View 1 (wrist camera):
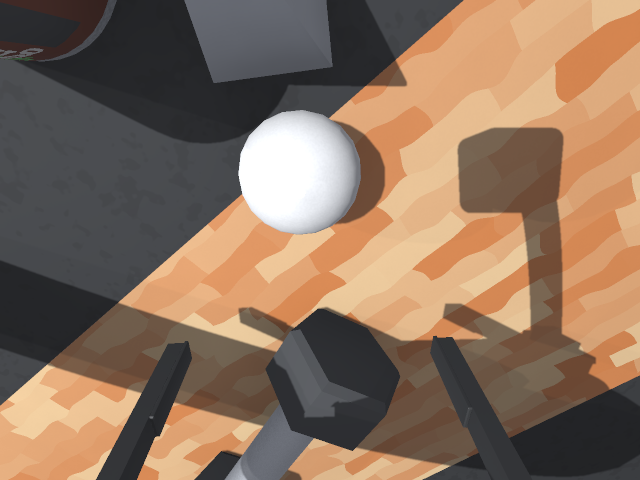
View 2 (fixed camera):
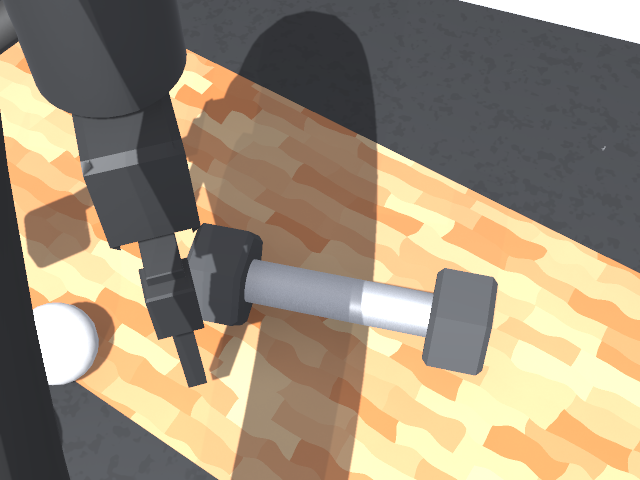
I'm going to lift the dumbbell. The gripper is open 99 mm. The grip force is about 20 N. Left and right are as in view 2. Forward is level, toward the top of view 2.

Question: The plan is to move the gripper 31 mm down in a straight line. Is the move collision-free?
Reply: Yes
